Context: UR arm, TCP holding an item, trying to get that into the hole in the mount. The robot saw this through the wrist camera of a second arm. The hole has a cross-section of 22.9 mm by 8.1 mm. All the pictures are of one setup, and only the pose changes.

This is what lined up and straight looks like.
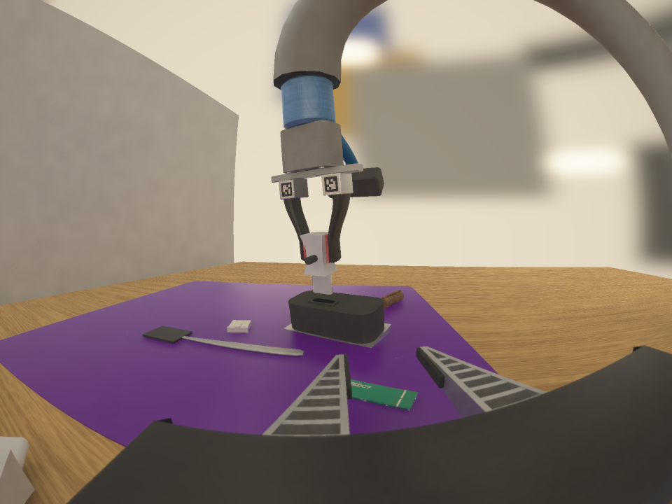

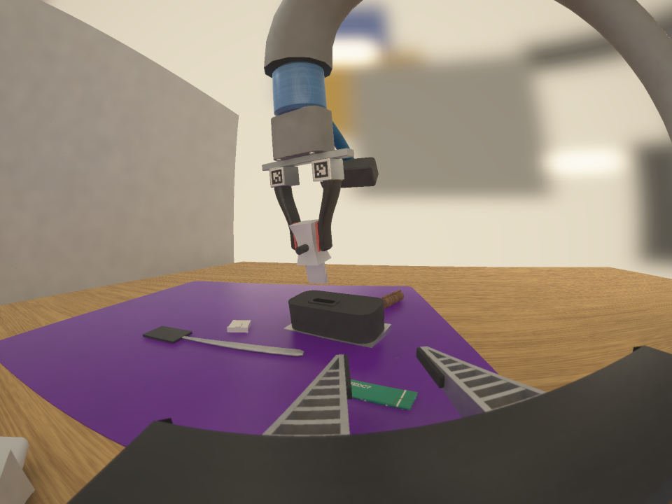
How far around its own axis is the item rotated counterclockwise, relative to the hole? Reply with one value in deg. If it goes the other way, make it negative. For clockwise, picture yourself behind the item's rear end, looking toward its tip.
0
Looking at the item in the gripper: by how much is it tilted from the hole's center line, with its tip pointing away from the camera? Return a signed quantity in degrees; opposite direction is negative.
2
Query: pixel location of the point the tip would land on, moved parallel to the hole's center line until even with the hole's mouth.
(320,303)
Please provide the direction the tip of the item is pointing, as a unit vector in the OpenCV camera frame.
[0.17, 0.96, 0.23]

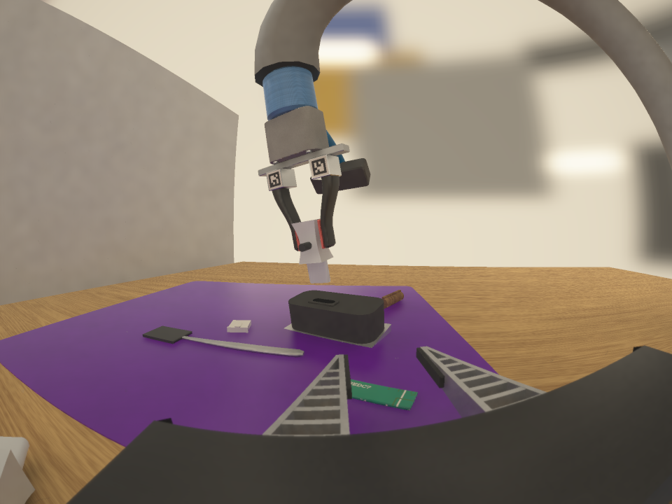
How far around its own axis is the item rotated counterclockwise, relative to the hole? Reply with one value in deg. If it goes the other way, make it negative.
3
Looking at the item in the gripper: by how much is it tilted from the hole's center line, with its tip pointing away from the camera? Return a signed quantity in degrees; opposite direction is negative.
-4
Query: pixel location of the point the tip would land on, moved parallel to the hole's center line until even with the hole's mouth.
(322,304)
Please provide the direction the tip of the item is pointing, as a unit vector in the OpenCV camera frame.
[0.17, 0.98, 0.13]

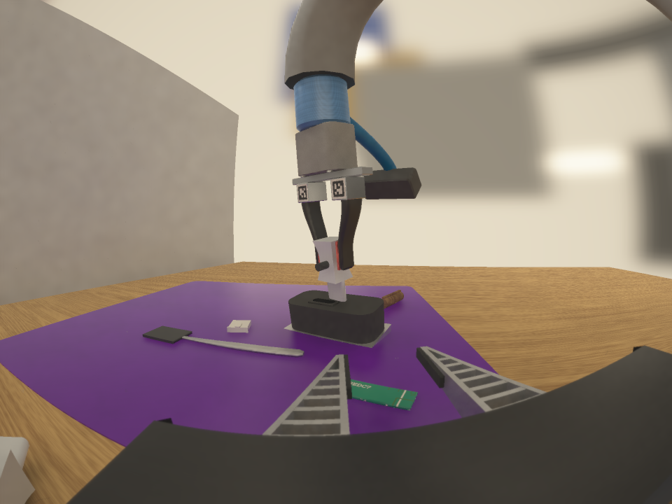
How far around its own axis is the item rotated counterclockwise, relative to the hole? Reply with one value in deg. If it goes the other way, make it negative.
-15
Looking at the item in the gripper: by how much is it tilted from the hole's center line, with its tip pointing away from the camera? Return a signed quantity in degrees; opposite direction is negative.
0
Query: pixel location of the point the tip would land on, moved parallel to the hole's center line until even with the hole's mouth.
(338,303)
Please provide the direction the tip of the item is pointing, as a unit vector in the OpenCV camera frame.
[0.12, 0.97, 0.19]

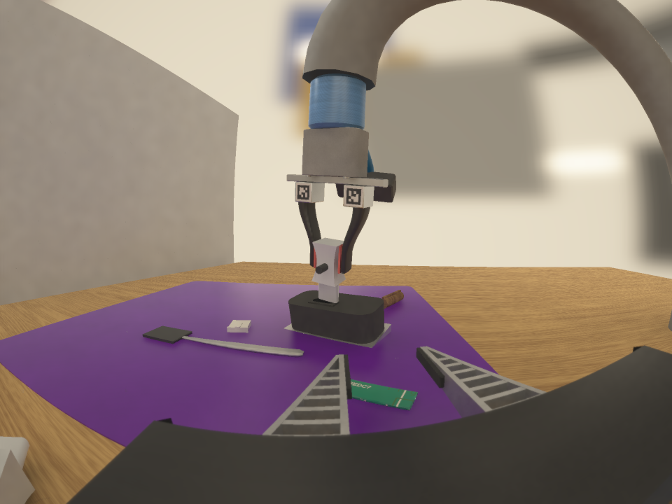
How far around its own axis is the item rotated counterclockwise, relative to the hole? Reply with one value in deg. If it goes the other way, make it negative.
2
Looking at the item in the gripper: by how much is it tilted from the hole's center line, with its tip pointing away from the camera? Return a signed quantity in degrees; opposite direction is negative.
5
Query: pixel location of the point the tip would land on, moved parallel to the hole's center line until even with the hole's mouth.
(328,301)
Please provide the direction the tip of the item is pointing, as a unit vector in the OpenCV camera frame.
[-0.04, 0.96, 0.28]

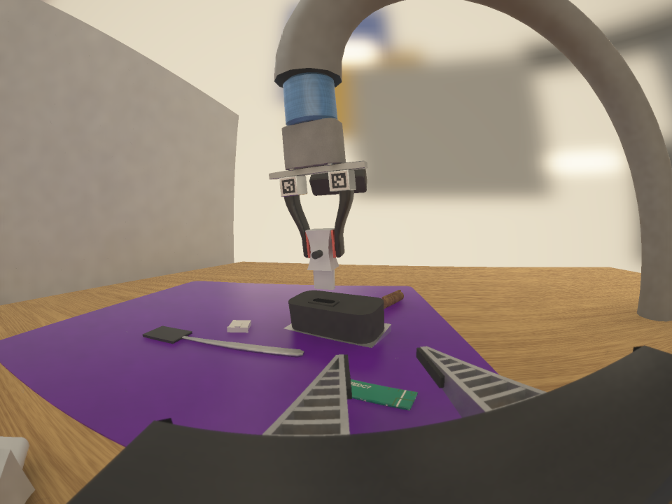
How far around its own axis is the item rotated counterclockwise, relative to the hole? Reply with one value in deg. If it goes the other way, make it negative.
12
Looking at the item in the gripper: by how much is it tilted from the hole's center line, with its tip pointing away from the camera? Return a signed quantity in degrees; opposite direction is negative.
-2
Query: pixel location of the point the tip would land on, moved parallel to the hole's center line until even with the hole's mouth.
(325,299)
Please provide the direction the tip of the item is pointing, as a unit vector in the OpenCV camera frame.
[0.04, 0.99, 0.16]
